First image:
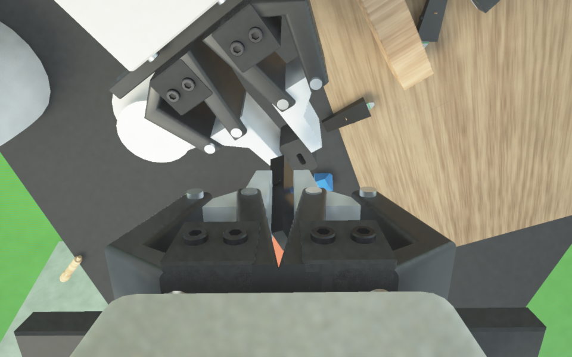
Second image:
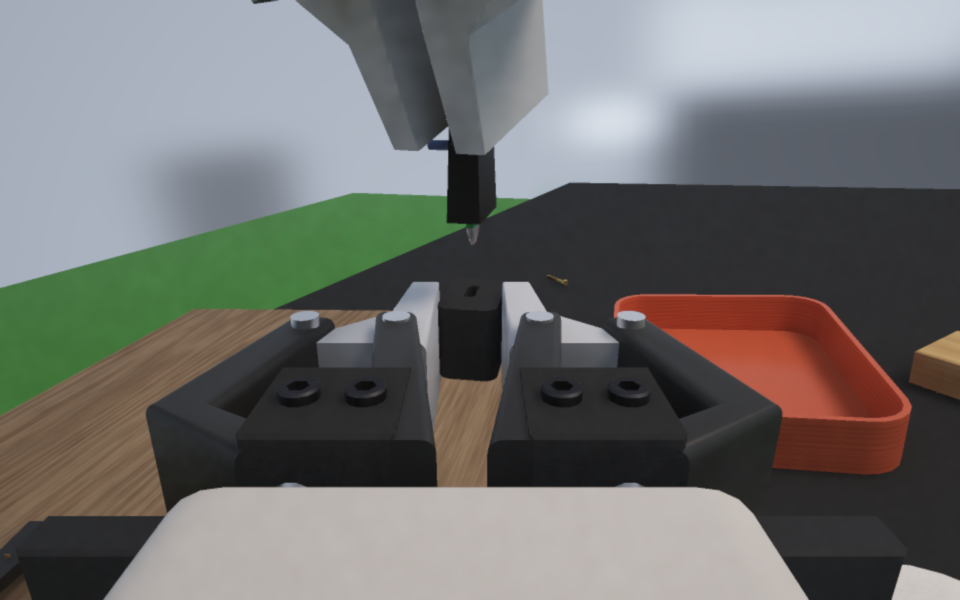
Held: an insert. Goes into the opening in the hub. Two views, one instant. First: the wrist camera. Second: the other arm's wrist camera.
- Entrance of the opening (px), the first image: (301, 159)
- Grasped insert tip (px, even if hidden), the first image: (284, 162)
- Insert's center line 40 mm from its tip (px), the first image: (282, 238)
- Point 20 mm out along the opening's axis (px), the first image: (302, 188)
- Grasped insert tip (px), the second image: (473, 242)
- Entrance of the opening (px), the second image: (471, 290)
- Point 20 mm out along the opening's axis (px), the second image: (470, 199)
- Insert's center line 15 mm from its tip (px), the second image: (472, 162)
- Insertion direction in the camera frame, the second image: [0.00, 0.93, 0.36]
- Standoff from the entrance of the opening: 14 mm
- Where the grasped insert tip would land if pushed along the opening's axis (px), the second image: (473, 311)
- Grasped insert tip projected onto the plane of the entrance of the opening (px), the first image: (285, 142)

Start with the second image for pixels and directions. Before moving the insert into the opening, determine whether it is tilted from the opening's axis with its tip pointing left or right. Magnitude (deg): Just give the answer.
Right, 0.2°

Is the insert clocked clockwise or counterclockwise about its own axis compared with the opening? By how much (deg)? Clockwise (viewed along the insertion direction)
Clockwise, 3.6°

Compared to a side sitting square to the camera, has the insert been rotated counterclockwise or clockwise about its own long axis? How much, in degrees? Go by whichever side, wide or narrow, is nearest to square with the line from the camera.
Clockwise, 13.6°

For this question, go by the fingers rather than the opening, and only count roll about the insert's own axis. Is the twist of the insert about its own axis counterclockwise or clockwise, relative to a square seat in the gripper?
Counterclockwise

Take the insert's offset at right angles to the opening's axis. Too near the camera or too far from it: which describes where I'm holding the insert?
Too near the camera.

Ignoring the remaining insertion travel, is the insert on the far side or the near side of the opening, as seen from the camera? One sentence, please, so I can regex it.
It is on the near side.

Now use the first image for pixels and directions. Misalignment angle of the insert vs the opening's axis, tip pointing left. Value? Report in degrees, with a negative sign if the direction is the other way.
0.3

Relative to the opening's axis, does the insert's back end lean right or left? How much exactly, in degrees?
Right, 0.3°
